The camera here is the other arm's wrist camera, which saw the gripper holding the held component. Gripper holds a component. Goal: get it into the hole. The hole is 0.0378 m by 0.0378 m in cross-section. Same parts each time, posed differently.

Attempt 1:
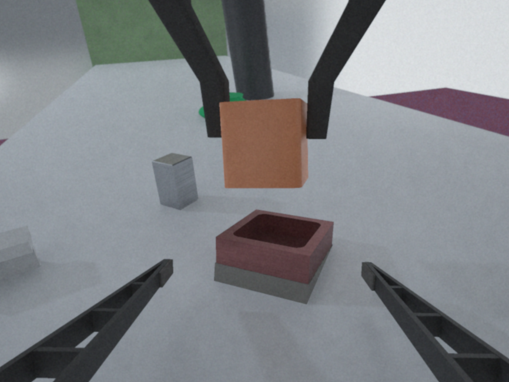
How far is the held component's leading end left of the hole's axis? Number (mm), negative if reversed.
5.6
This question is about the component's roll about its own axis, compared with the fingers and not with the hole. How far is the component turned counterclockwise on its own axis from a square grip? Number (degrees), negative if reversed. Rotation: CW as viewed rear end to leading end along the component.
-6
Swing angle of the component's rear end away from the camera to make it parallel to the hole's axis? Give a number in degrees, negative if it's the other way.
-6
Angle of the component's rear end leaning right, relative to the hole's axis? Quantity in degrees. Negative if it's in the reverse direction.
-4
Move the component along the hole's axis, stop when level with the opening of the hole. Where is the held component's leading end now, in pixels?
(267, 237)

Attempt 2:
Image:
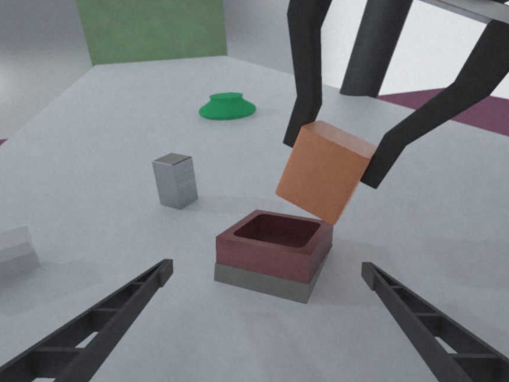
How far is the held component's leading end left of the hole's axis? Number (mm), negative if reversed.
-17.0
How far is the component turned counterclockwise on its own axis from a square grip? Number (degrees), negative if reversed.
0
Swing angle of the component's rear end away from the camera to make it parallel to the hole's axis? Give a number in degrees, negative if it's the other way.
8
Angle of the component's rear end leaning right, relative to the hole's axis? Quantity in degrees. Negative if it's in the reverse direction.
19
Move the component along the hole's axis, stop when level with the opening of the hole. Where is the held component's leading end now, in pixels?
(311, 225)

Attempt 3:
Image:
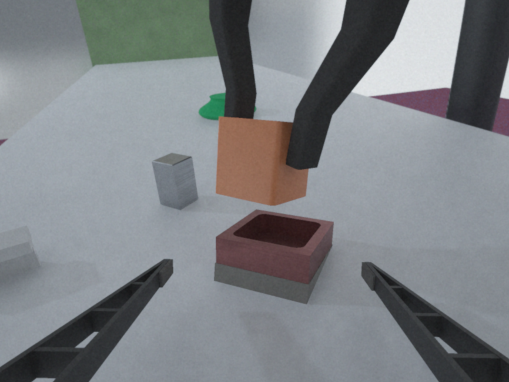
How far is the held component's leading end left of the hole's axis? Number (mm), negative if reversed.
9.2
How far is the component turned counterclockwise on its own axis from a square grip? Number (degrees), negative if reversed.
15
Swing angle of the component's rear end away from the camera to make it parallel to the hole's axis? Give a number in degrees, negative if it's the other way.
-4
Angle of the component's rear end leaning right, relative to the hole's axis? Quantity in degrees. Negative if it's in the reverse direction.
3
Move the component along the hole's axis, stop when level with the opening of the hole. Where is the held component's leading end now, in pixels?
(261, 231)
